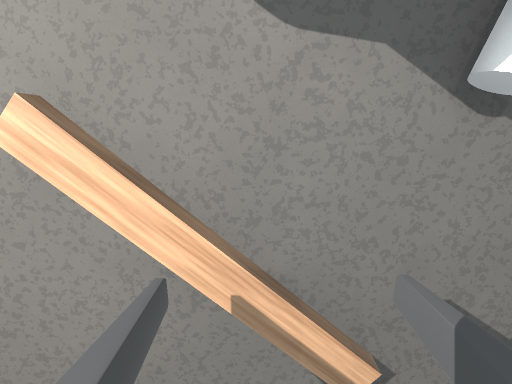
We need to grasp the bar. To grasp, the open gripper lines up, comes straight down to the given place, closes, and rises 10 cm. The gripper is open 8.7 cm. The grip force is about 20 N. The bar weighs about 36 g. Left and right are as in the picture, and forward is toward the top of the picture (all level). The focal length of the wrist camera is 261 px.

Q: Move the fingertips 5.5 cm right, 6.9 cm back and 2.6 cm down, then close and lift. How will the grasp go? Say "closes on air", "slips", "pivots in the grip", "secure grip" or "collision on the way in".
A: slips

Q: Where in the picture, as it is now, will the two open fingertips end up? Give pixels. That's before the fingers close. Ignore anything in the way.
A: (295, 371) and (454, 368)

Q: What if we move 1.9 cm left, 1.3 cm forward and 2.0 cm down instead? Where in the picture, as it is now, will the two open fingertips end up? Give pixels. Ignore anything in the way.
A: (136, 237) and (331, 235)

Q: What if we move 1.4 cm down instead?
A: (176, 271) and (377, 268)

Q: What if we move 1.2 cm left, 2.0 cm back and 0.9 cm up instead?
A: (131, 355) and (369, 351)
